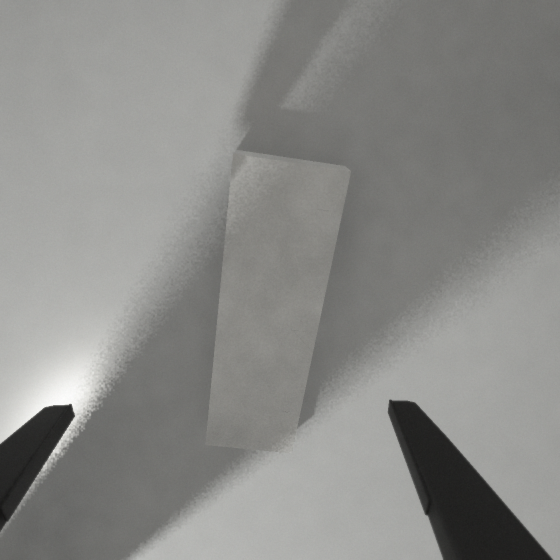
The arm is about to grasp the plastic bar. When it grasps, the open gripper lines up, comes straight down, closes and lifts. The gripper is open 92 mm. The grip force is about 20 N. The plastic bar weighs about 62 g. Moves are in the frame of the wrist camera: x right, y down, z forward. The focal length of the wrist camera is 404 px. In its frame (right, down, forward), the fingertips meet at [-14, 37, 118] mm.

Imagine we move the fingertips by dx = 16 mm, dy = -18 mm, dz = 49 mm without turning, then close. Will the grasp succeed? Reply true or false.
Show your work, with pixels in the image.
Open fingertips: [174, 326] and [396, 324]
Their height above the table: 10 mm
Way in: clear.
The fingers overlap it by 3 mm from their tips.
Width at the pads: 41 mm
Once gripped, the pads press on it about 5° from head-on.
Weight: about 62 g
Center of mass: [267, 321], 1 mm horizontally from the middle of where it's gripped
The pads can hold that.
Answer: true

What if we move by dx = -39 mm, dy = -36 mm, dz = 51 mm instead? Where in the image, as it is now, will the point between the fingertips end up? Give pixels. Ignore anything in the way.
[153, 282]

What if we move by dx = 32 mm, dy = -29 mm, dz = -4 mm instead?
[342, 310]

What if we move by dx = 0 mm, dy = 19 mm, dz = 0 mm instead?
[232, 473]
